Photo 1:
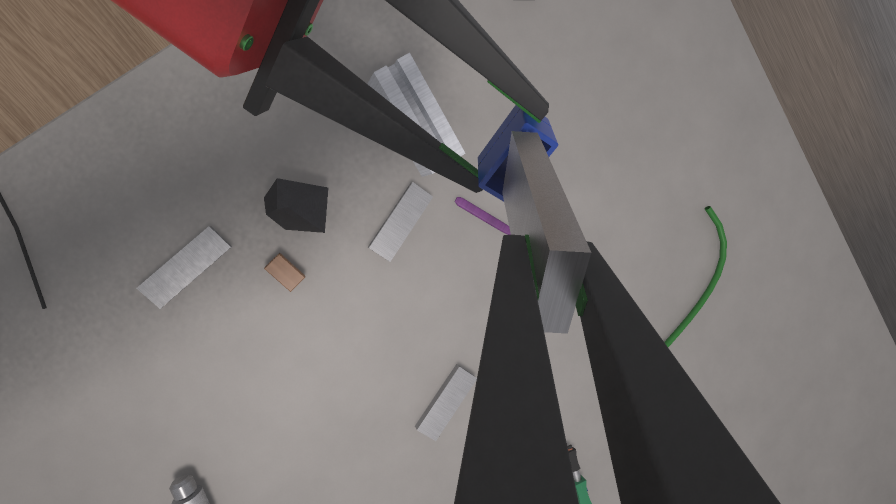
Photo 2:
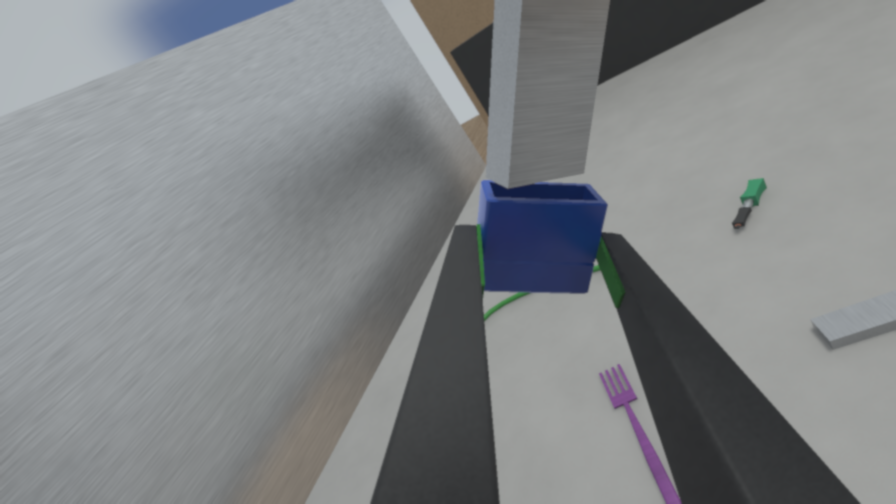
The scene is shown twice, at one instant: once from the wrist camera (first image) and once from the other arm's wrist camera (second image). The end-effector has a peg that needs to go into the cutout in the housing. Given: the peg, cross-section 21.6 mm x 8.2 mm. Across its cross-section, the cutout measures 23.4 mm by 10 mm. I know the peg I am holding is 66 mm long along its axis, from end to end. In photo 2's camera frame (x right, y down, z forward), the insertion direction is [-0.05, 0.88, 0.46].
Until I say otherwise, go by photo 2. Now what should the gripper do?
Swing the peg's back end 2 deg right, pivoting on its leading end. Turn it 28 deg clockwise, as seen from its back end. Move the peg 1.9 mm right and 1.9 mm to the far side. Then push it straight in.

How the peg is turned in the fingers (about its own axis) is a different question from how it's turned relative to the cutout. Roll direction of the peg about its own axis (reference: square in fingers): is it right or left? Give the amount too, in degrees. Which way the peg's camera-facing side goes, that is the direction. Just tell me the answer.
0 deg
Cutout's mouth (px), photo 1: [517, 166]
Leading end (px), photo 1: [519, 164]
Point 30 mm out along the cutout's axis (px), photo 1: [525, 212]
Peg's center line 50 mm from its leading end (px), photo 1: [545, 250]
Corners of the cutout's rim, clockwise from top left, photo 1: [527, 130], [551, 146], [508, 199], [484, 185]
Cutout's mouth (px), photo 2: [541, 191]
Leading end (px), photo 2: [535, 175]
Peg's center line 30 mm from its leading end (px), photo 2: [550, 27]
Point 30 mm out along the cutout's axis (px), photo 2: [563, 50]
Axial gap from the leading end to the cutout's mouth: 4.1 mm
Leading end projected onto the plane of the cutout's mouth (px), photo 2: [533, 192]
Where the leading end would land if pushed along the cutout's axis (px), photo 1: [518, 158]

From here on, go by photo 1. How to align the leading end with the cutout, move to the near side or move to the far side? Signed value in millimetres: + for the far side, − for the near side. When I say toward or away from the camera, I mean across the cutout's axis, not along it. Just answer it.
2.5

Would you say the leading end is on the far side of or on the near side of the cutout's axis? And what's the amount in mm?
Near side, 2.5 mm
